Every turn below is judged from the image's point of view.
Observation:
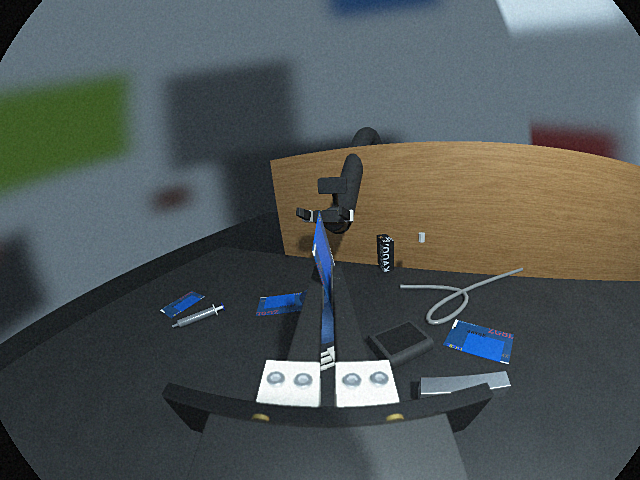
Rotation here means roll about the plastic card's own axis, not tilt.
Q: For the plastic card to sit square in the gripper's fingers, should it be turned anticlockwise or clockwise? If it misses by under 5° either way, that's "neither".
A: clockwise
